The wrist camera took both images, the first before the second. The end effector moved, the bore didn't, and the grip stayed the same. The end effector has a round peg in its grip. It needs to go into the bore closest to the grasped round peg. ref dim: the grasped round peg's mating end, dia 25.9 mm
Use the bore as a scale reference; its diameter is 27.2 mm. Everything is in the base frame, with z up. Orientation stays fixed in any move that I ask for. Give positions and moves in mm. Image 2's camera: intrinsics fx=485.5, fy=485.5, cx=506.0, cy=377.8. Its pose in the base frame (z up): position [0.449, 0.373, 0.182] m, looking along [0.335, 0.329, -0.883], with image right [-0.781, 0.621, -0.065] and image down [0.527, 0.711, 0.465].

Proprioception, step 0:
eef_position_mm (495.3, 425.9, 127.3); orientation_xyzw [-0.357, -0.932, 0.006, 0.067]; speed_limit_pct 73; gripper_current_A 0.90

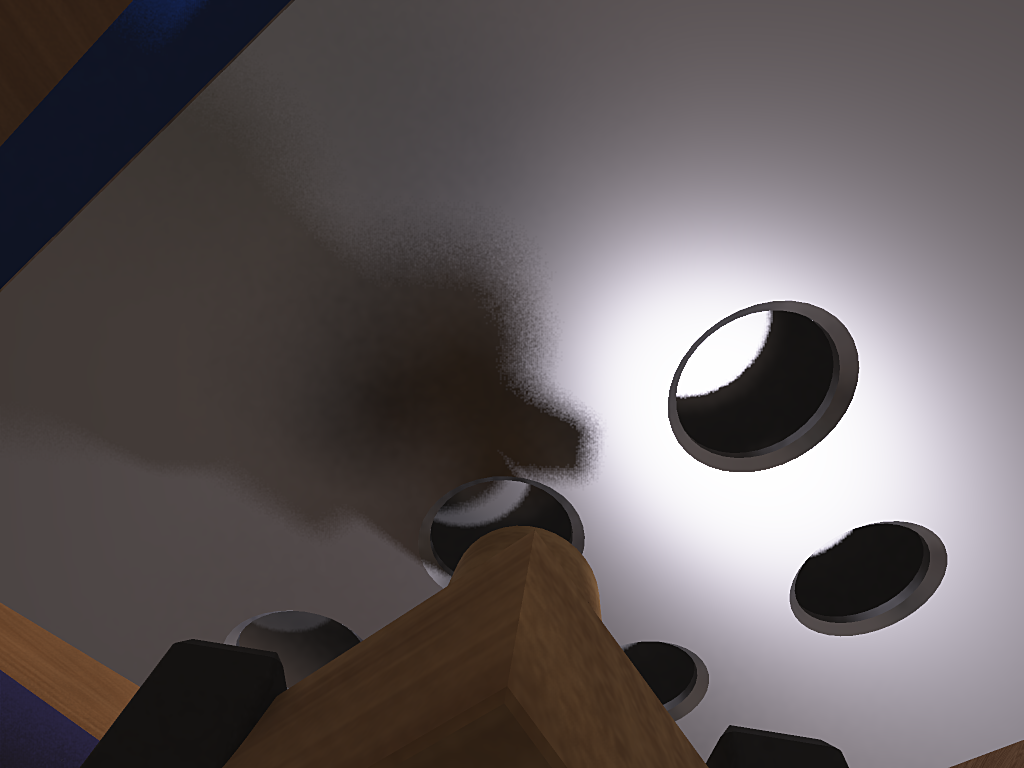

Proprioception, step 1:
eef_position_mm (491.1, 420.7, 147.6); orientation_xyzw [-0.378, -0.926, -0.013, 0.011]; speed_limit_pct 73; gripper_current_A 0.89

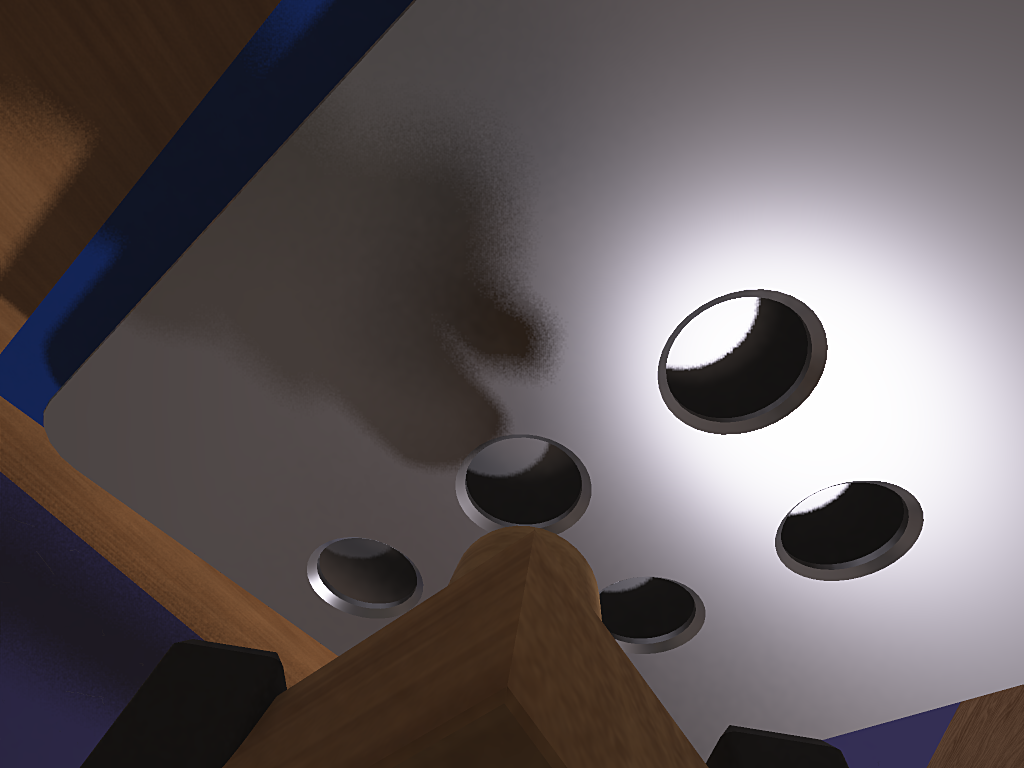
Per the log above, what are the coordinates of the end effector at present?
(491.1, 420.7, 147.6)
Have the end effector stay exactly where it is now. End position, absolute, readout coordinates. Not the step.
(491.1, 420.7, 147.6)
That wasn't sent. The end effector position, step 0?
(495.3, 425.9, 127.3)
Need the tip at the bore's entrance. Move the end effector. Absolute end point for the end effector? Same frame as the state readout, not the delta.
(492.4, 420.2, 120.2)
